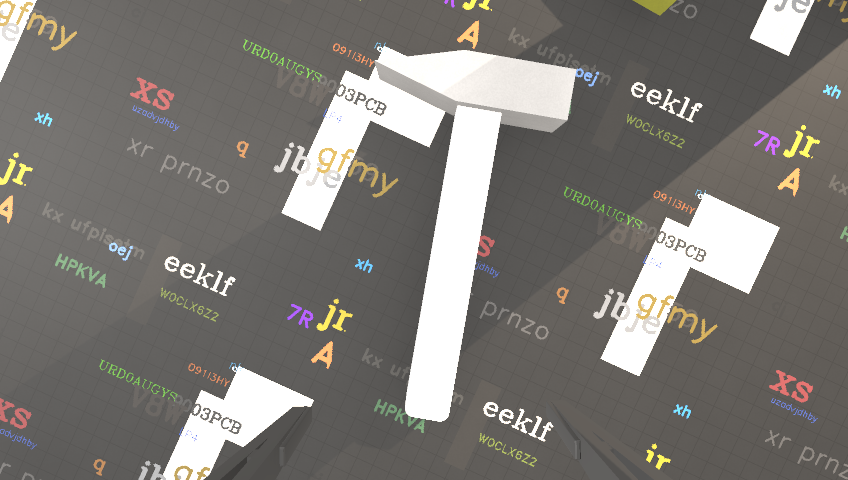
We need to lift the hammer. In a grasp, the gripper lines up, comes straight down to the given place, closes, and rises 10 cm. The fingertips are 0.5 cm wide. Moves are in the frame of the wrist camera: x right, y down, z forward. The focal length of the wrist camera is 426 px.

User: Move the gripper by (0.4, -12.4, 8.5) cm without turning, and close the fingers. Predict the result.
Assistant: A finger hits the hammer on the way in.
